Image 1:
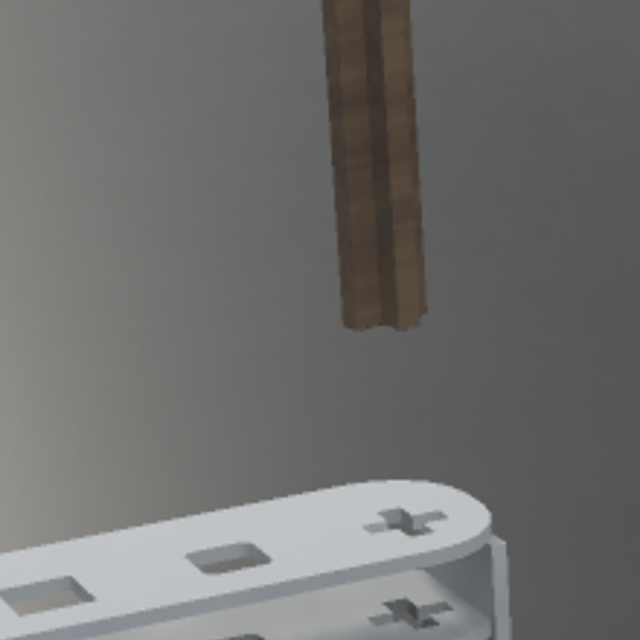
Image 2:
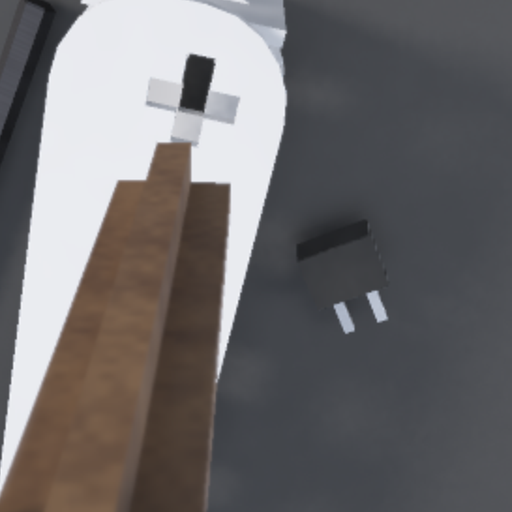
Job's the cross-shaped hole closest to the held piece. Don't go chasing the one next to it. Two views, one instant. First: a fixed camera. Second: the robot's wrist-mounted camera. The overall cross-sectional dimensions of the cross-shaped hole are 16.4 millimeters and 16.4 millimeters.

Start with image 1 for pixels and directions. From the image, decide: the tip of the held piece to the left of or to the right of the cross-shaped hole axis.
left

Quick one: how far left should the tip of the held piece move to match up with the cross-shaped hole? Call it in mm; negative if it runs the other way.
-1.5

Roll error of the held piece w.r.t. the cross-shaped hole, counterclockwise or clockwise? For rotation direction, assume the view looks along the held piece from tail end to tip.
counterclockwise

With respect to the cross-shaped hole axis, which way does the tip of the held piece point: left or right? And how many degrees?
0°

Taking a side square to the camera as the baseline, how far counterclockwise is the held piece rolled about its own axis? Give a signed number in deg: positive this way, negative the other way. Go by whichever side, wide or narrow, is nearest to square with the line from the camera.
34

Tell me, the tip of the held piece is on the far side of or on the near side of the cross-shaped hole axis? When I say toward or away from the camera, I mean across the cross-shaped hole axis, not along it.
near side

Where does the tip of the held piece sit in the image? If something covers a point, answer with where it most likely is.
(385, 320)

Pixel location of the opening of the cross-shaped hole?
(405, 522)

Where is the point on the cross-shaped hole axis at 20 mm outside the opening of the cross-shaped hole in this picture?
(399, 421)

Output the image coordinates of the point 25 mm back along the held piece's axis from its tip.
(377, 188)

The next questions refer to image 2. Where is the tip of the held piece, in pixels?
(174, 195)

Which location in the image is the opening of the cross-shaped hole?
(192, 101)

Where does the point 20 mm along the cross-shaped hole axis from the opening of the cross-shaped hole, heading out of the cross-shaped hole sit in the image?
(184, 137)

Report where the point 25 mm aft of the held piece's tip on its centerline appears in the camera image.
(156, 275)

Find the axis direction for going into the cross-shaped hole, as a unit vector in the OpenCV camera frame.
[0.06, -0.50, 0.86]

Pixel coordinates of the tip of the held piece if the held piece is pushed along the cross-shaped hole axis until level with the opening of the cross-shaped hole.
(192, 111)

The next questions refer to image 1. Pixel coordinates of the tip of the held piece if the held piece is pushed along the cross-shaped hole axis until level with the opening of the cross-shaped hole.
(397, 524)

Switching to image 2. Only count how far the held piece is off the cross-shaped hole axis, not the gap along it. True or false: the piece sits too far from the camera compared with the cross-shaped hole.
True
